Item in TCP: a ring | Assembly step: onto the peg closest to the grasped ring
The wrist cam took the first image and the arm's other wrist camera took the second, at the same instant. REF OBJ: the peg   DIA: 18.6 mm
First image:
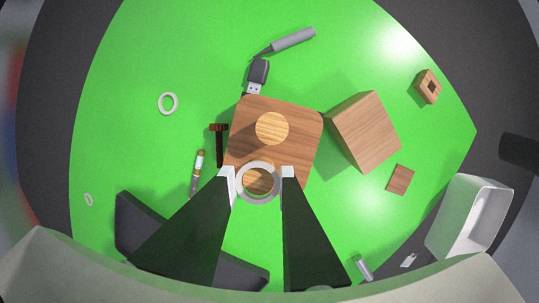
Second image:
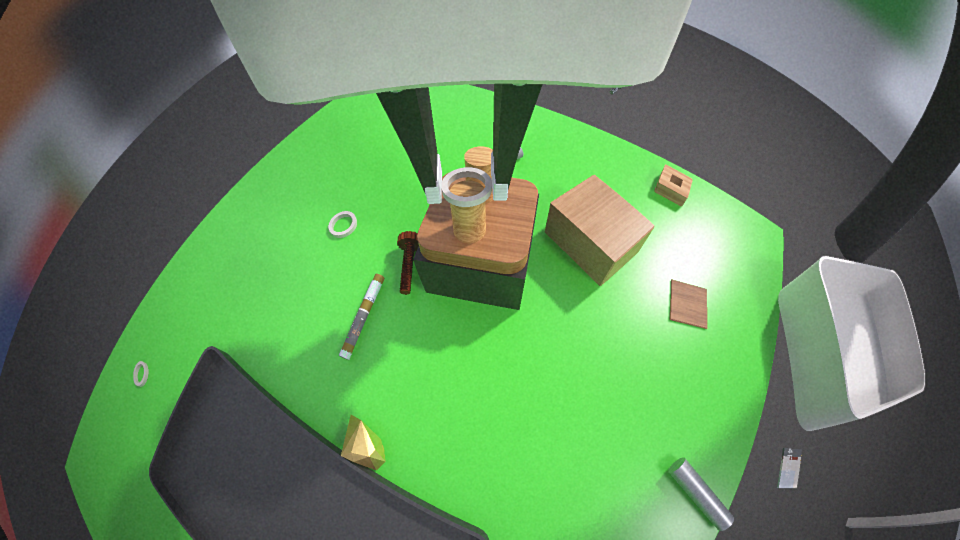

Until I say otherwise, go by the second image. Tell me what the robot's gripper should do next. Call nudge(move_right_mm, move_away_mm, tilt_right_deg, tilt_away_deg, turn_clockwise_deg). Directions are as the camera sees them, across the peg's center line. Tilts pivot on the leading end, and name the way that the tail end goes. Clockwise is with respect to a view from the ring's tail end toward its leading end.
nudge(0.0, 0.0, 0, 0, 0)
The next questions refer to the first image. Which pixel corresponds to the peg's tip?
[258, 180]
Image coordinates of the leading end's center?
[258, 181]
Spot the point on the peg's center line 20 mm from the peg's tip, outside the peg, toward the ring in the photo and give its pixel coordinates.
[254, 193]
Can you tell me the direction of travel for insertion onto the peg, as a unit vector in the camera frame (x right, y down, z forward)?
[0.02, -0.16, 0.99]
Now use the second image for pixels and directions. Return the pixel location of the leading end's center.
[467, 189]
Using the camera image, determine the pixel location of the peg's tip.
[467, 192]
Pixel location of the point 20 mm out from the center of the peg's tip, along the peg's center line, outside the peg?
[465, 162]
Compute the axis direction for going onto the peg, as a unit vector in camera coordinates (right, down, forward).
[0.01, 0.54, 0.84]
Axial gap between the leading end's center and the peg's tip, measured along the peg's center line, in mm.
2 mm
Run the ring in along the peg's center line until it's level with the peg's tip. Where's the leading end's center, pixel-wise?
[467, 192]
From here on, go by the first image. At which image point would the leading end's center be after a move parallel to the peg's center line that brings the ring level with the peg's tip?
[258, 180]
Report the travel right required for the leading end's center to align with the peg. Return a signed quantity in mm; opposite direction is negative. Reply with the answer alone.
0
